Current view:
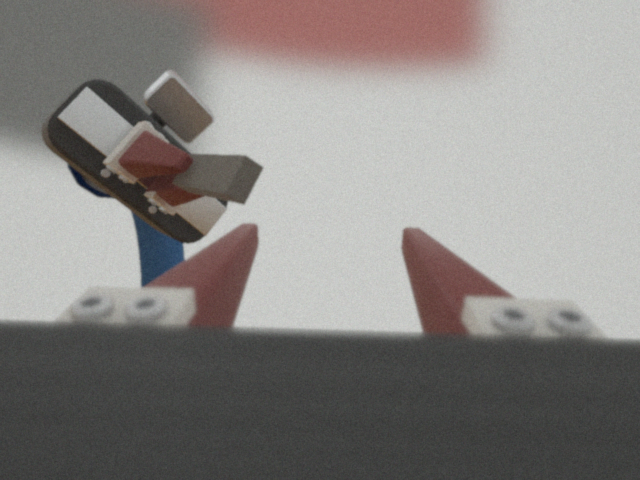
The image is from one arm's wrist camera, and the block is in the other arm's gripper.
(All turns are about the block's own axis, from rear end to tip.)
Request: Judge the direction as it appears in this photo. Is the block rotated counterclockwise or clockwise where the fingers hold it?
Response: Counterclockwise
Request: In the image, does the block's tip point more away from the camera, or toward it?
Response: Toward
